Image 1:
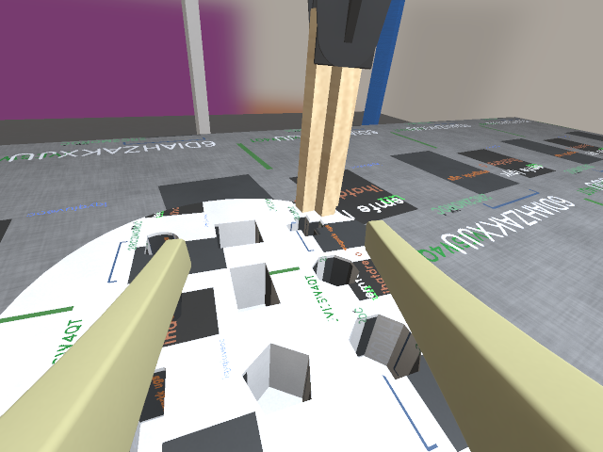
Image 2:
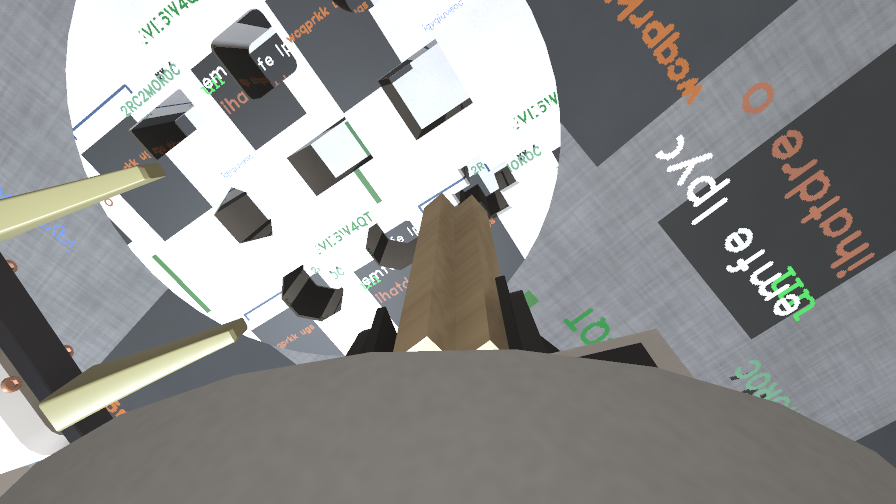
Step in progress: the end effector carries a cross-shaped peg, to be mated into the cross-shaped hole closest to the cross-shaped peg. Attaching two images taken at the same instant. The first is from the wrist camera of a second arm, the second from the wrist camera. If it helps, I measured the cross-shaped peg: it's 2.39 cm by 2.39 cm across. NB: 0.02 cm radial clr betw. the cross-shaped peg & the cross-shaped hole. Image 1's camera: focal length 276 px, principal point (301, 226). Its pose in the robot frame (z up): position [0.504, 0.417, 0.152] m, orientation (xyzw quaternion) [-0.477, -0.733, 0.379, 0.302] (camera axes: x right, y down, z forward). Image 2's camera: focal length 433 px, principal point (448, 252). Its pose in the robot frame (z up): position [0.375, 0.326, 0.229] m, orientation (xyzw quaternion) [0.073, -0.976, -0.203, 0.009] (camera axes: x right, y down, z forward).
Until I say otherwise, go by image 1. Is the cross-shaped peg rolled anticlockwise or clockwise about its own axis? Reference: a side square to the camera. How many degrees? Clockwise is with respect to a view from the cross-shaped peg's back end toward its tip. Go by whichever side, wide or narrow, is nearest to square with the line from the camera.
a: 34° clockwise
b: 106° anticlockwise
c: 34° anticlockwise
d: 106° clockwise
c
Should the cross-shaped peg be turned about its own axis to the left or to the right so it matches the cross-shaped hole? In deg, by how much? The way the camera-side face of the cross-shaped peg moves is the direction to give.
9° left
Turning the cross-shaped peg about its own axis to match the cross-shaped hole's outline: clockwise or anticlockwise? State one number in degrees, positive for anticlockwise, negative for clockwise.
-9
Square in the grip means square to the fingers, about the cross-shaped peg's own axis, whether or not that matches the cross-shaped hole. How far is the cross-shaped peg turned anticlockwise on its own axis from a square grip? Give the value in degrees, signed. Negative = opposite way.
25
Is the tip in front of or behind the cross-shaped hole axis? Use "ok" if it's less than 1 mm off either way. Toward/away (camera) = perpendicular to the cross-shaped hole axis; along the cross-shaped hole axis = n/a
in front
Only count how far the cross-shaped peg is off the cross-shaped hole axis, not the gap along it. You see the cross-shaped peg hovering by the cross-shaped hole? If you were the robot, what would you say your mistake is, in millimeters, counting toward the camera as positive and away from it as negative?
+14 mm
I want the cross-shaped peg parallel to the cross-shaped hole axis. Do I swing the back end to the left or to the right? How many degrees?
0°
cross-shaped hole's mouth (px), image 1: (305, 224)
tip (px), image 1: (316, 205)
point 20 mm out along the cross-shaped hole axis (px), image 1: (308, 197)
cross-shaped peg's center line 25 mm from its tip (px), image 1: (322, 164)
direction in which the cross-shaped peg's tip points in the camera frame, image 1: [-0.08, 0.84, 0.53]
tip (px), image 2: (454, 223)
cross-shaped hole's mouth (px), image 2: (485, 188)
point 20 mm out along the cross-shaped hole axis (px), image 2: (489, 202)
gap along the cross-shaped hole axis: 22 mm
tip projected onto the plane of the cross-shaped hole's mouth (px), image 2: (454, 205)
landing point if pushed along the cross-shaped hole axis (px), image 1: (313, 237)
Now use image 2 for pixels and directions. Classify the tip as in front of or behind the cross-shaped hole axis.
behind
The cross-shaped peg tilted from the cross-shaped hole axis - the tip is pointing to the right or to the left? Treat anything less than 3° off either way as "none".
none
